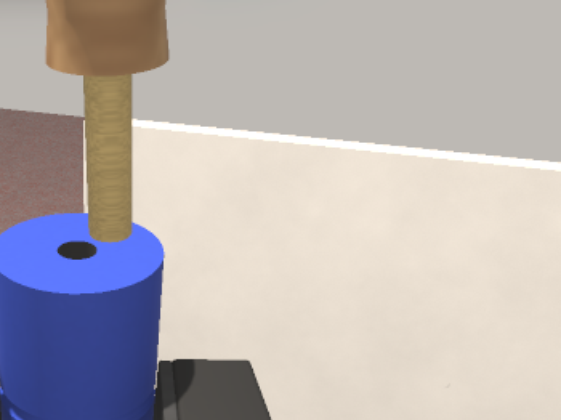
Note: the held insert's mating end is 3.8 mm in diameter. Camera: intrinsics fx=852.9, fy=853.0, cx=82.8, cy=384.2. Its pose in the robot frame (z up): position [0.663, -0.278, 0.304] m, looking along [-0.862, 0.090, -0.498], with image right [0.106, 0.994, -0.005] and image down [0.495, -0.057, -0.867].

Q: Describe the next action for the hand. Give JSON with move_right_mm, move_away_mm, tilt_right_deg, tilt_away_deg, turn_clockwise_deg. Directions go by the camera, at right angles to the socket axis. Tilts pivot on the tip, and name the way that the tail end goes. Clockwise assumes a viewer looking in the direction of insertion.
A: {"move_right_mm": -3.1, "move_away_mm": 11.4, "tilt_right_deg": 2, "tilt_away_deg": -1, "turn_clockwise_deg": 0}
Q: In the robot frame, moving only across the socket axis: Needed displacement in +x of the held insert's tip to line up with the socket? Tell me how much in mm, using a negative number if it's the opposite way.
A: -11.7
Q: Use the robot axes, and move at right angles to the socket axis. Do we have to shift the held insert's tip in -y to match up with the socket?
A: Yes
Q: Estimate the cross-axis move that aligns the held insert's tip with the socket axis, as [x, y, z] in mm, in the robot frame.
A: [-11.7, -1.7, 1.3]
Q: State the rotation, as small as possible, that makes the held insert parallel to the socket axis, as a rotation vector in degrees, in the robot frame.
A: [-2, 1, 0]
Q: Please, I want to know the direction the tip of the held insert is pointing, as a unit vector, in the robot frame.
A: [-0.09, 0.04, -0.99]
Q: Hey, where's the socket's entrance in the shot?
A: [77, 250]
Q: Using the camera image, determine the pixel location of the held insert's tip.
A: [110, 233]
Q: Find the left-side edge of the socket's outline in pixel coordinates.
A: [57, 250]
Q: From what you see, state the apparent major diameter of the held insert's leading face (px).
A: 44 px
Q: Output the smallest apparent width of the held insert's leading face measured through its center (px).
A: 19 px
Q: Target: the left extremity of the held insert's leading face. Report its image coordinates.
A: [88, 233]
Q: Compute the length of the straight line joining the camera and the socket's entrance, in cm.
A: 8.8 cm
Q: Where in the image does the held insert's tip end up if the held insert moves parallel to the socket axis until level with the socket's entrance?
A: [108, 308]
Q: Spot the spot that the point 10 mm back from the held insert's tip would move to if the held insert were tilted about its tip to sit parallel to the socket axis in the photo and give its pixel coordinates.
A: [113, 118]
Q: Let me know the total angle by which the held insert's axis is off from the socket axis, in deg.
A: 2°
